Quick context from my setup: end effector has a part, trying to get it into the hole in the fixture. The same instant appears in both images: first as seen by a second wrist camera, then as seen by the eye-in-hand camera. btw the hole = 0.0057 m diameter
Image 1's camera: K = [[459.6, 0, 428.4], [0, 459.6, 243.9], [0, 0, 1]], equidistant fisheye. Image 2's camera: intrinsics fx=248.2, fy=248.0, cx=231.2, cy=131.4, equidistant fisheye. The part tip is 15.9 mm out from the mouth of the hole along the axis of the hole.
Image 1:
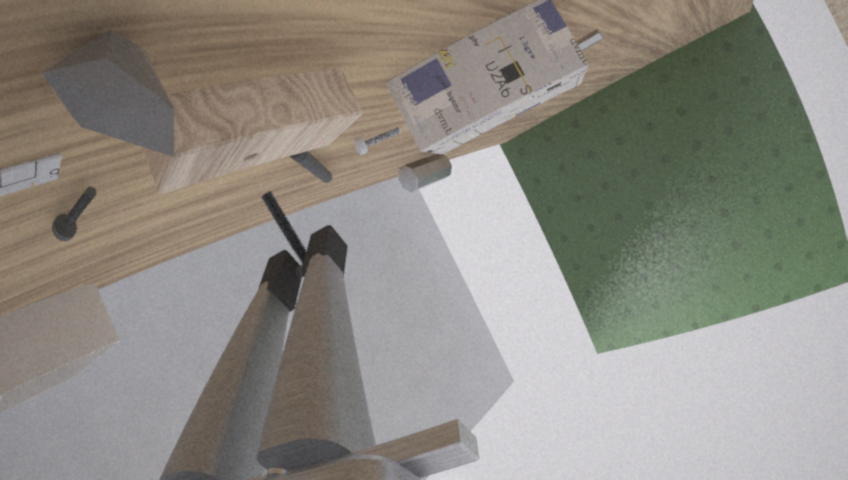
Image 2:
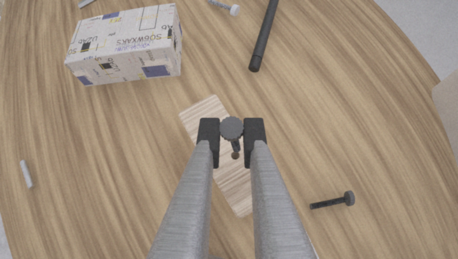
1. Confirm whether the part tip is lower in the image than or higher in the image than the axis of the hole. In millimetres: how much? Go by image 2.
0 mm

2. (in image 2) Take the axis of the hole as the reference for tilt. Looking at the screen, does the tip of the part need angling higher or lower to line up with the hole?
Higher

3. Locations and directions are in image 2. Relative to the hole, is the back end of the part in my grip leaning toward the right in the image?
No

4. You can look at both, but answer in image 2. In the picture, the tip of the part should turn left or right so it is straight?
left
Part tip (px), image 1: (266, 194)
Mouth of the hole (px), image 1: (251, 157)
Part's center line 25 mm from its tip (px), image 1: (299, 249)
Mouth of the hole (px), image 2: (235, 155)
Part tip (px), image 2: (236, 148)
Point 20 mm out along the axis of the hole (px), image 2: (235, 147)
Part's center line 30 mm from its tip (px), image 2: (232, 130)
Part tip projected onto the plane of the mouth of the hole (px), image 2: (236, 155)
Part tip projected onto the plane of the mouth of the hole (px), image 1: (250, 158)
